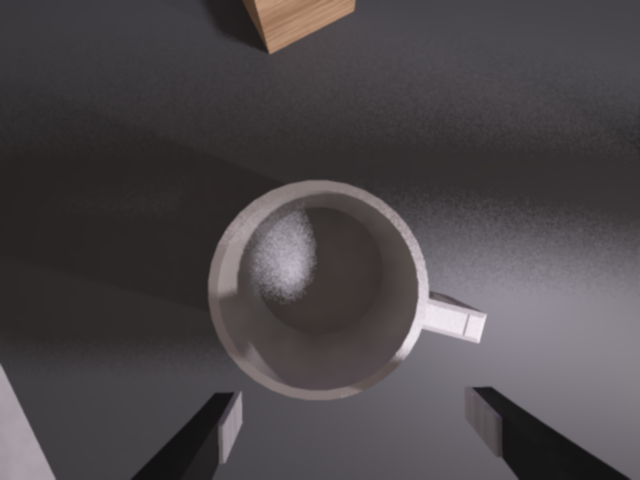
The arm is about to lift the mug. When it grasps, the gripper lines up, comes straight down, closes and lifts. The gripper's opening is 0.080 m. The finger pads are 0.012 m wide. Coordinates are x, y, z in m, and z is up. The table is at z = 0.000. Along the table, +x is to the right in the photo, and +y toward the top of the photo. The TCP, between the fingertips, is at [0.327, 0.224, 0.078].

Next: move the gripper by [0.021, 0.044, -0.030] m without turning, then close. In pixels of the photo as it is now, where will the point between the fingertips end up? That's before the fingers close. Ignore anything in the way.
[394, 273]

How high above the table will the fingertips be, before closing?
0.048 m

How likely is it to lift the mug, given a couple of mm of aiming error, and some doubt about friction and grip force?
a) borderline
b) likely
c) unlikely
b
